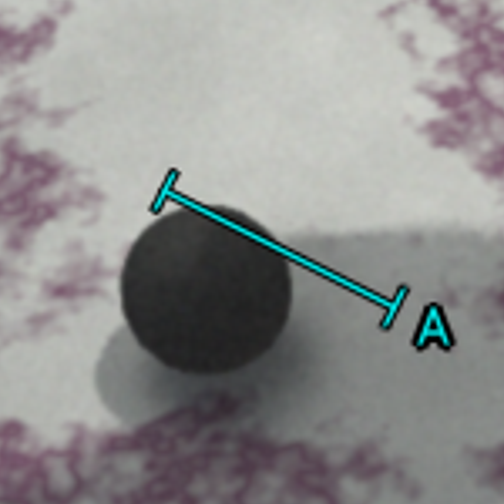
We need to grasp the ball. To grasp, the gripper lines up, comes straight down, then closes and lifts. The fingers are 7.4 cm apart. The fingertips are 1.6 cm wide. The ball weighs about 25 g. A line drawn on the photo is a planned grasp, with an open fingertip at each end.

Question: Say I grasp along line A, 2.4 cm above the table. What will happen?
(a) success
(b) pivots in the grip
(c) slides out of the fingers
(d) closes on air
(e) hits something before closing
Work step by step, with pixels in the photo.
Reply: Open fingertips: (164, 191) and (394, 307)
Way in: clear.
The fingers overlap it by 1.6 cm from their tips.
They meet a corner or a slope.
That's too steep for friction to hold.
Answer: c
